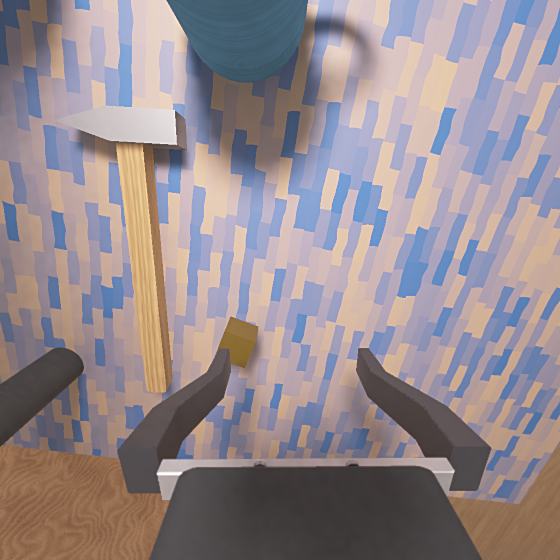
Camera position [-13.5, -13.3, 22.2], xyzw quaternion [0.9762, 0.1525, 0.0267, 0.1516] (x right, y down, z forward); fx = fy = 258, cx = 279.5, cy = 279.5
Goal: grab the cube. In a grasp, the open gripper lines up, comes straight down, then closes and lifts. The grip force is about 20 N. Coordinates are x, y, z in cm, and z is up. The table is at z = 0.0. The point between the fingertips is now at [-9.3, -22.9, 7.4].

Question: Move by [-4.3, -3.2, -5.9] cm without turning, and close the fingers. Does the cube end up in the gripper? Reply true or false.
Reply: true

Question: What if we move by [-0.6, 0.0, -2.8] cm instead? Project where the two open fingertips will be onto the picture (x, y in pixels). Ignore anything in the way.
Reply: [229, 336] and [339, 336]

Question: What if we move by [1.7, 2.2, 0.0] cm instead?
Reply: [263, 339] and [393, 338]
